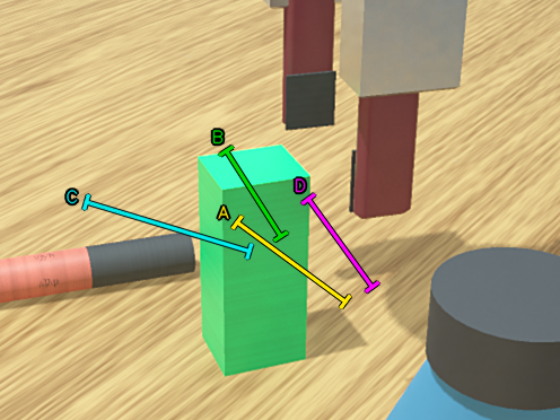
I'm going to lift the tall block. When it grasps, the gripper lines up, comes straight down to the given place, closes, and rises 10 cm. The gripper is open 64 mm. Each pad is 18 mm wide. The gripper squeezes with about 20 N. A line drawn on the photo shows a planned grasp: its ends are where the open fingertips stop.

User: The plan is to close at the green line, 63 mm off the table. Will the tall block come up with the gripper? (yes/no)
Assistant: yes
